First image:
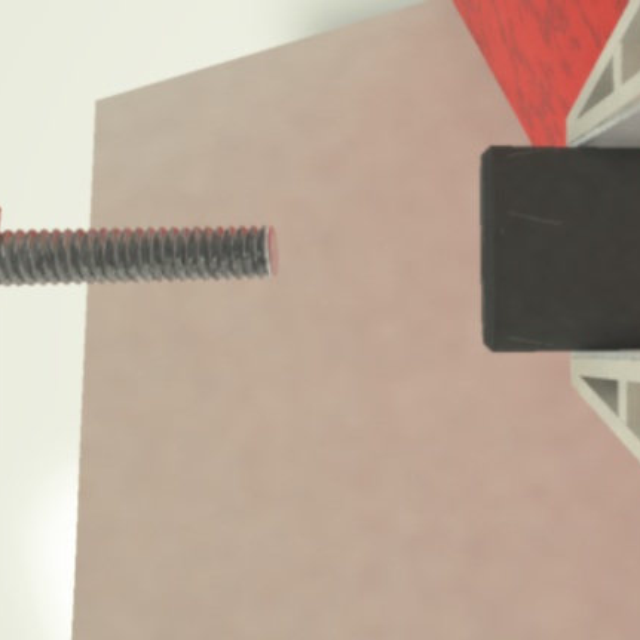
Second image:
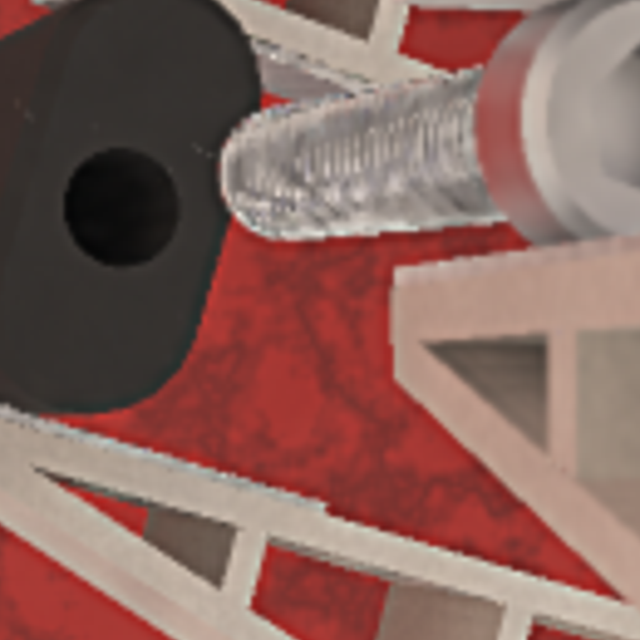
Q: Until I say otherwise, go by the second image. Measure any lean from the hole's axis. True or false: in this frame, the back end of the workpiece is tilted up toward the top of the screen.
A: False

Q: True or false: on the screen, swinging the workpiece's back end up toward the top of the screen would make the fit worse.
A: False

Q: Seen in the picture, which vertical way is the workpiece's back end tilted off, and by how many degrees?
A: Down, 2°

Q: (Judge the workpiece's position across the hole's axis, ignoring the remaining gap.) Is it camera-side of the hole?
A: No.

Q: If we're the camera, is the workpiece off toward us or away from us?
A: away from us

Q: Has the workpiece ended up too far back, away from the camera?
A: Yes
